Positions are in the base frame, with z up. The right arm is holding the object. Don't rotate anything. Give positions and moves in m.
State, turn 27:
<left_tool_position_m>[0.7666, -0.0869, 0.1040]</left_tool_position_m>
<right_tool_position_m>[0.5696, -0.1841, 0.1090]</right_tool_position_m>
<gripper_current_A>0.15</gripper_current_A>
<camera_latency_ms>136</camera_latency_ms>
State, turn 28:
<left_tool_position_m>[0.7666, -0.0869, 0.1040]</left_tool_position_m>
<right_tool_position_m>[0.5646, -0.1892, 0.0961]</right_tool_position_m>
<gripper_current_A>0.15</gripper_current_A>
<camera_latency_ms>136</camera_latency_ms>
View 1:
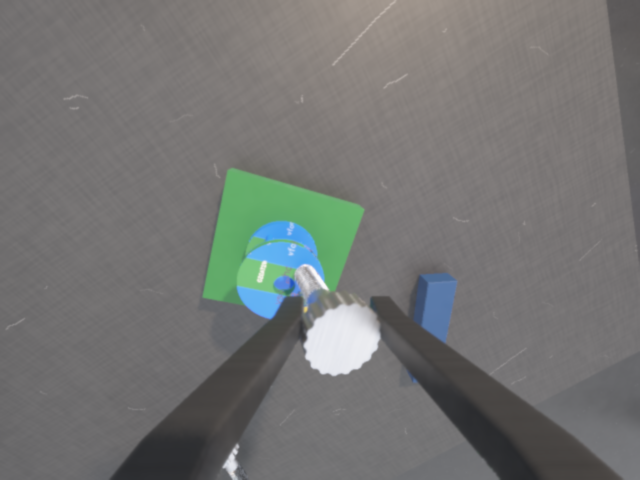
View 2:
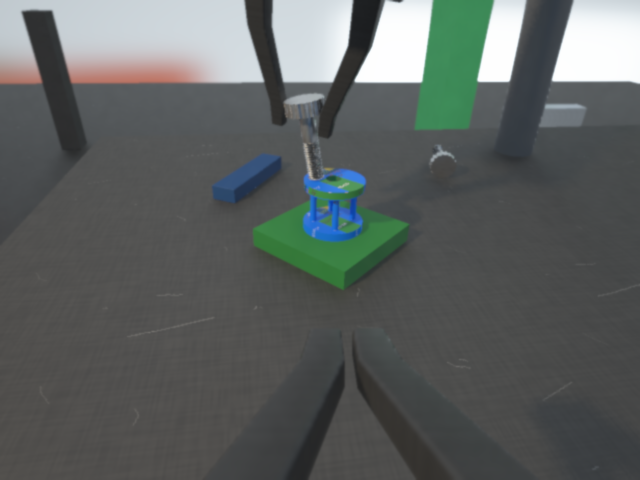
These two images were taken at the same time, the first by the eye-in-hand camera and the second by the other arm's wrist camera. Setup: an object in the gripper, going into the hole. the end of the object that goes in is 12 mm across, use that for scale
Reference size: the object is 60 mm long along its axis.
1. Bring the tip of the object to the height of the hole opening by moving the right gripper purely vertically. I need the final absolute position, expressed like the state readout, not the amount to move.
[0.5646, -0.1892, 0.0950]
